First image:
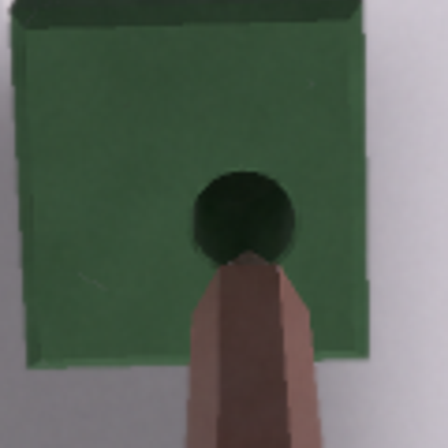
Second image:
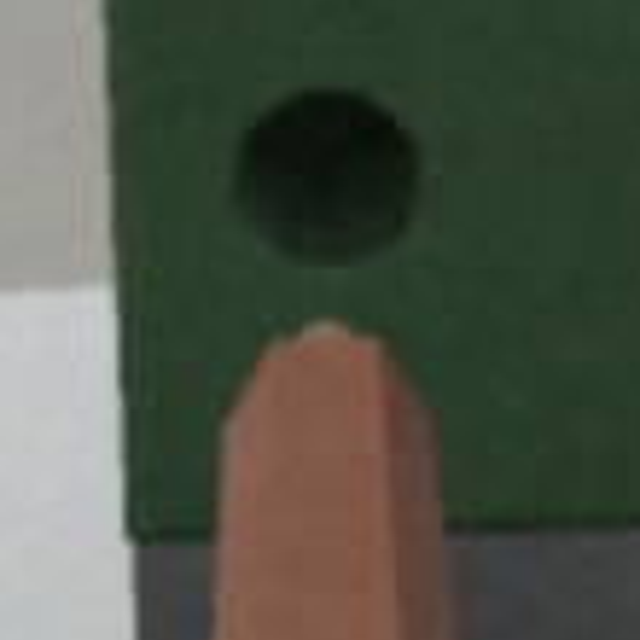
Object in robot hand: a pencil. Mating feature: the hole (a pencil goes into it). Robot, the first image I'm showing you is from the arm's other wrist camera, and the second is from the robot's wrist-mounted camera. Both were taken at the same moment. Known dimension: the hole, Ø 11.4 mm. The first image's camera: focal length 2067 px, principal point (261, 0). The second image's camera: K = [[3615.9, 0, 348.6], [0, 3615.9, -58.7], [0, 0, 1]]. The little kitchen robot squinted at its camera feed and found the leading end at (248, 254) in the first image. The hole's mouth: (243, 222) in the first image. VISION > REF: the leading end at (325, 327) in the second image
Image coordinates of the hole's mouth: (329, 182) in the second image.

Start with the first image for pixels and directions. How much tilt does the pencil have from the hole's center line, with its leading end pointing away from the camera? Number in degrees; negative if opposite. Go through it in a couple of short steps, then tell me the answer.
If it were straight, the pencil would be seen about 19° from end-on
It's seen about 19° from end-on
Its tail end leans 19 - 19 = 0°
Final answer: 0
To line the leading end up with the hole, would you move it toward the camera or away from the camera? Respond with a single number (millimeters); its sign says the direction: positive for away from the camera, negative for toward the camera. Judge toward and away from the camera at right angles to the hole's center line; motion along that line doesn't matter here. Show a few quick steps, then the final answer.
The first image: leading end at (248, 254), hole at (243, 222)
The second image: leading end at (325, 327), hole at (329, 182)
Let g be the gap along the axis, d the offset away from the first image's camera, and s the offset to the right in the first image
s ≈ 0.5 mm
In the first image it looks 3.2 mm out along the axis: 0.31 g + 0.95 d = 3.2
In the second image it looks 8.1 mm out along the axis: 0.27 g - 0.96 d - 0.01 s = 8.1
Solving: g = 19.4 mm, d = -3.0 mm
Final answer: 3.0
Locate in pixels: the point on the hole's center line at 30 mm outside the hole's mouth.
(245, 319)
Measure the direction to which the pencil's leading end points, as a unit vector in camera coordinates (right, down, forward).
[-0.01, -0.20, 0.98]
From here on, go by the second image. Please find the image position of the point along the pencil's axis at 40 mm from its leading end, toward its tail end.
(332, 596)
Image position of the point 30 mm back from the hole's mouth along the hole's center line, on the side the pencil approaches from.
(334, 332)
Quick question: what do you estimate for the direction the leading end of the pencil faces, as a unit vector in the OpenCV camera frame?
[-0.01, -0.20, 0.98]
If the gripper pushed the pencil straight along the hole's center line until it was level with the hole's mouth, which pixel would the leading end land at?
(322, 229)
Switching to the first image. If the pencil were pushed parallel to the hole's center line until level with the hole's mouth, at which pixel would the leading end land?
(247, 195)
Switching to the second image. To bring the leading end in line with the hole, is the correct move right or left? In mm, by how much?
right, 0.5 mm
